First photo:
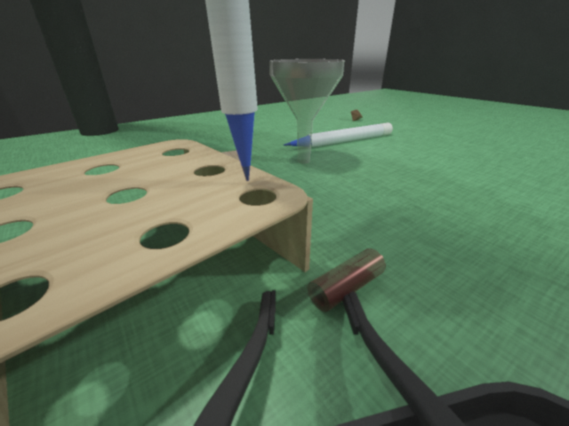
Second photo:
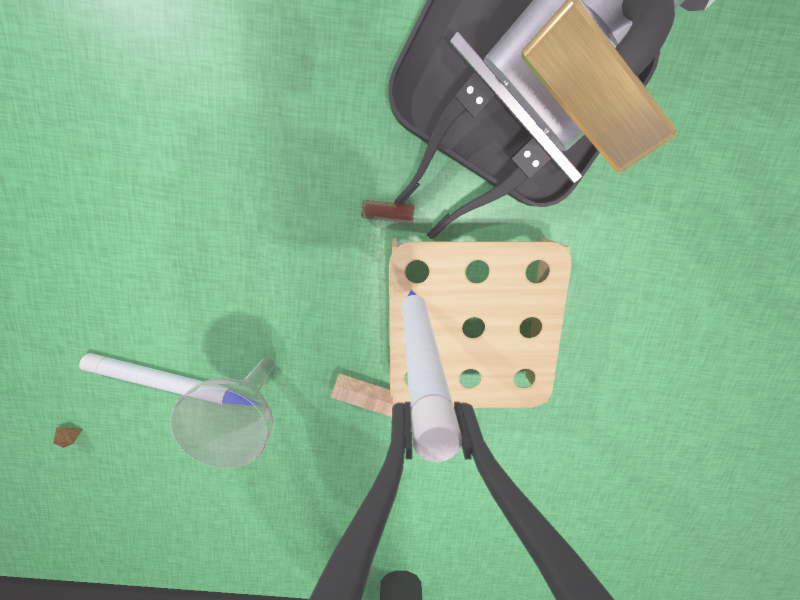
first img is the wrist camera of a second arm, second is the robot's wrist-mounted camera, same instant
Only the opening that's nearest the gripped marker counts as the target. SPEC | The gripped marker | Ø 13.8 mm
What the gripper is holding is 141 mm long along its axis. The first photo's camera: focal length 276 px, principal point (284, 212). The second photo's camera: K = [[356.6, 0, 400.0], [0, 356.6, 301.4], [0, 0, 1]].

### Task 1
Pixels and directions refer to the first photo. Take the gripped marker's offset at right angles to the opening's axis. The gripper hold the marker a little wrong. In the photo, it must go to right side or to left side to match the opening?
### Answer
Right side

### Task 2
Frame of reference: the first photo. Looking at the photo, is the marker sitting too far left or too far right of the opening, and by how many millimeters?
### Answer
Too far left, 3.8 mm
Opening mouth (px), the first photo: (257, 195)
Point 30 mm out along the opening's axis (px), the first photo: (252, 119)

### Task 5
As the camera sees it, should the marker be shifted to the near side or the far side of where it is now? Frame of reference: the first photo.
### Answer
the near side

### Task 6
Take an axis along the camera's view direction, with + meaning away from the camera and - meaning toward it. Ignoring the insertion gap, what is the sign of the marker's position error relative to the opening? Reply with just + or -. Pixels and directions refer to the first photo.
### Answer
+
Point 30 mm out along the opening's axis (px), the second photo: (420, 284)
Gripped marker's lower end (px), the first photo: (247, 180)

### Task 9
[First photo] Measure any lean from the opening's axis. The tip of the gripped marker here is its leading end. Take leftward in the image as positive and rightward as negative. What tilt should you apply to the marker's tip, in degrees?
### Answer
2°

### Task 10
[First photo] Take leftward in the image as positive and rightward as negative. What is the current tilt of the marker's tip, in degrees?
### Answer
-2°
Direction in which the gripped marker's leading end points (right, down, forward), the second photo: [-0.02, -0.33, 0.94]
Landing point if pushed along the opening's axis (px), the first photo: (247, 183)
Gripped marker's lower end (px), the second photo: (411, 290)
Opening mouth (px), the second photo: (417, 272)
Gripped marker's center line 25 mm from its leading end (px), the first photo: (241, 122)
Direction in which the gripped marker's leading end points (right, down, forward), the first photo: [0.04, 0.86, 0.51]
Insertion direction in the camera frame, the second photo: [-0.01, -0.31, 0.95]
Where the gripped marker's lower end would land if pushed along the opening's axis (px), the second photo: (411, 290)
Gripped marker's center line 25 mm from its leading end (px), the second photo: (413, 303)
